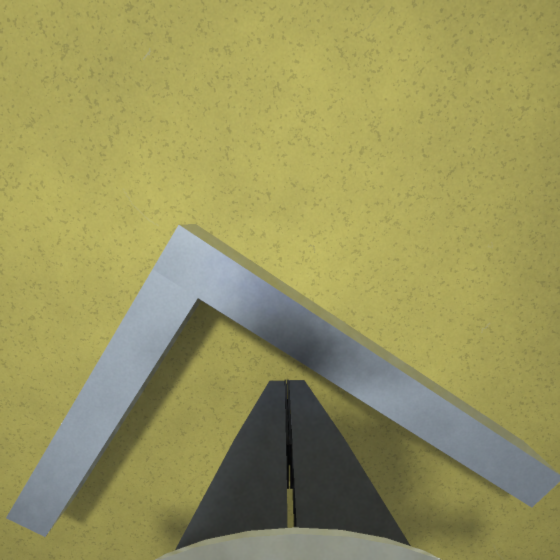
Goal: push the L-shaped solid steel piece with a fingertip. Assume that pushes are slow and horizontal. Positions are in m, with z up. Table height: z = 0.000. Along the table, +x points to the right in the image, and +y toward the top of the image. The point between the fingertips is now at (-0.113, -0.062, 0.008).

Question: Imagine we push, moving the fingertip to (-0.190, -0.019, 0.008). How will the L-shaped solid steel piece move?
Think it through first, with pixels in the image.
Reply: The push goes from (287, 397) to (66, 287).
In the image, it goes mostly left.
The center of mass is at (256, 383).
The push's line passes through the center of mass.
Pushing left, through the center of mass, slides it with almost no turn.
Answer: It slides along with almost no turn.

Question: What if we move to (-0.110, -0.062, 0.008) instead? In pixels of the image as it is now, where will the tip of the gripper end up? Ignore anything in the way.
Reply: (295, 397)

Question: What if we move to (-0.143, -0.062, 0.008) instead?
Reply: (208, 397)
